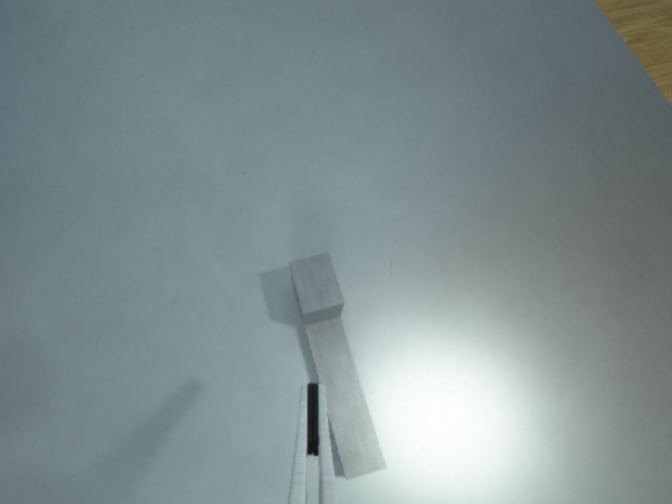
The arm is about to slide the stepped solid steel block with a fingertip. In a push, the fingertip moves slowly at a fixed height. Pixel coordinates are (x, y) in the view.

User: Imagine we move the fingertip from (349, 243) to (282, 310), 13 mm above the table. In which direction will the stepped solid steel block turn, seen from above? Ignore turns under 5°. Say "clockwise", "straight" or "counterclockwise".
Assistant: counterclockwise
